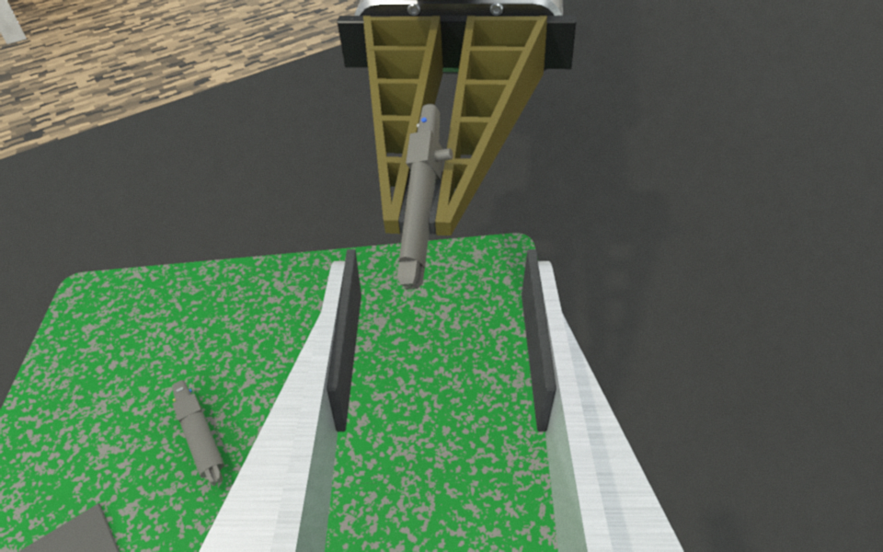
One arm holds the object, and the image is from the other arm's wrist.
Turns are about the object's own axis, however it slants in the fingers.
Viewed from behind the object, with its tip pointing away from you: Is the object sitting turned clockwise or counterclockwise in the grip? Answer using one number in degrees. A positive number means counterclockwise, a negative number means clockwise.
-17
